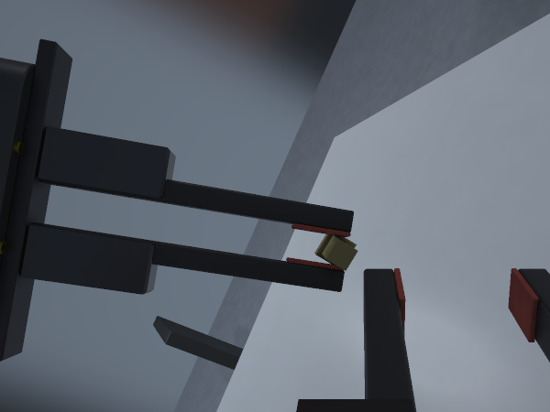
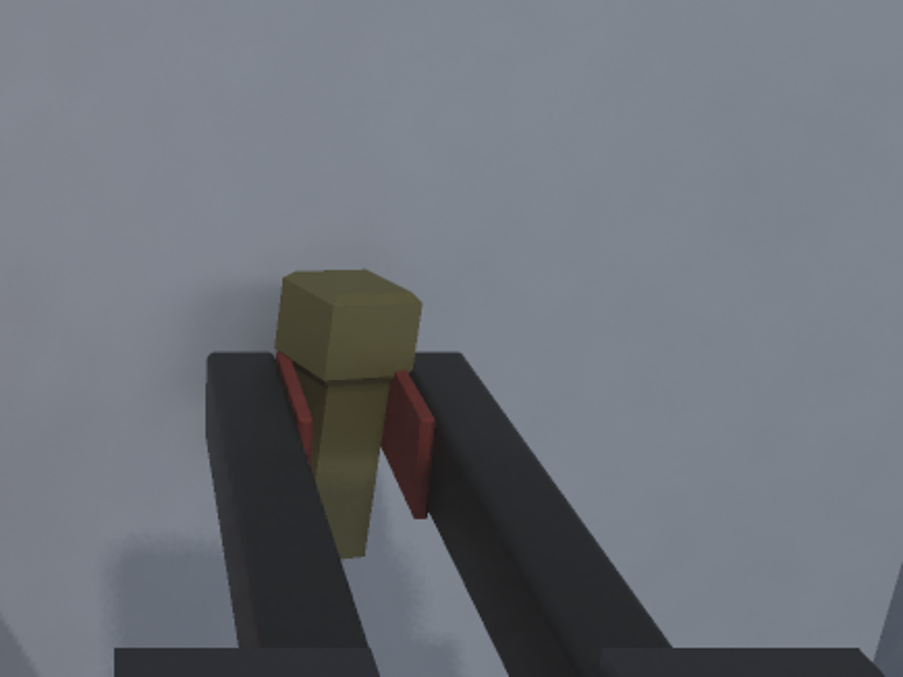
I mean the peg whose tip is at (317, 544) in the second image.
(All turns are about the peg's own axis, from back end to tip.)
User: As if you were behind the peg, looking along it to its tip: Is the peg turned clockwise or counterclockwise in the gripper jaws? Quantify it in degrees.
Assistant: Counterclockwise, 22°
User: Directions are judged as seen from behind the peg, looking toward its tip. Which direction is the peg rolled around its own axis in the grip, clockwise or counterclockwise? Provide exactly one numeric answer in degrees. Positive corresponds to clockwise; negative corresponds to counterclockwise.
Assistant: -22
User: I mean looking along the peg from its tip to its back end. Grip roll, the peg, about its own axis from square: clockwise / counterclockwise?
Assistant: Clockwise
